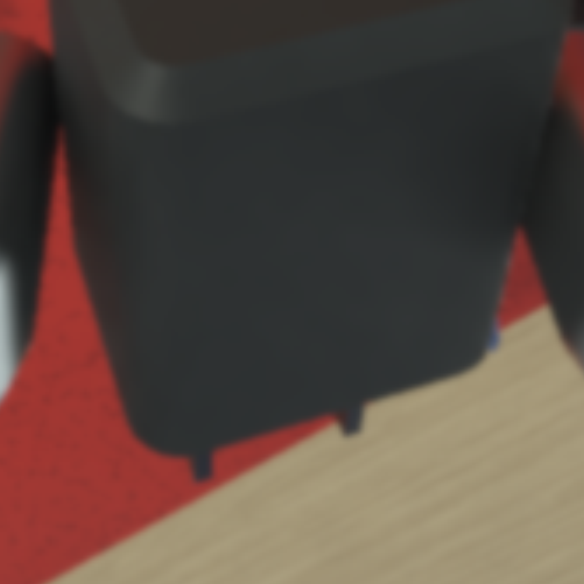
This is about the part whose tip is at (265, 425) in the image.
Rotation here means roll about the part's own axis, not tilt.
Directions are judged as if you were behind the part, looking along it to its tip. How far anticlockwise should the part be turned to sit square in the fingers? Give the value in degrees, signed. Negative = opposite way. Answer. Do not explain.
-17

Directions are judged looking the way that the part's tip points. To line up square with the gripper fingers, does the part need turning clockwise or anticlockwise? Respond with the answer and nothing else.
Clockwise

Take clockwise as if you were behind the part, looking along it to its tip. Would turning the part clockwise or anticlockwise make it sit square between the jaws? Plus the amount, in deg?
Clockwise, 17 degrees
